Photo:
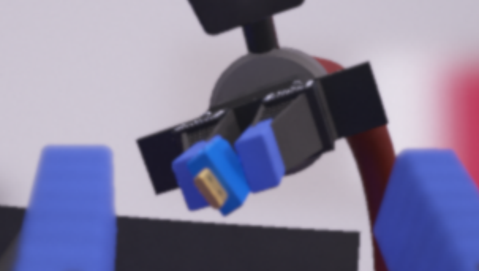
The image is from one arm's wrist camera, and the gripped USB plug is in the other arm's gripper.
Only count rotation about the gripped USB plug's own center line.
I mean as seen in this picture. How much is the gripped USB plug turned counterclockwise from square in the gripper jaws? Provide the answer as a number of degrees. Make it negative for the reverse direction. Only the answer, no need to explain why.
17.1

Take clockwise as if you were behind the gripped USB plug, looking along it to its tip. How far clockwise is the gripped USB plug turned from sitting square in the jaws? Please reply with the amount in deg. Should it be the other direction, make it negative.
17.1

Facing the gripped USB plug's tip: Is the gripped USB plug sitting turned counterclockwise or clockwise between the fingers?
counterclockwise

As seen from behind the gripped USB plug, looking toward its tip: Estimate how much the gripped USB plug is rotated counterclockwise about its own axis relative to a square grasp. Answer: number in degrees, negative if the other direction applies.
-17.1
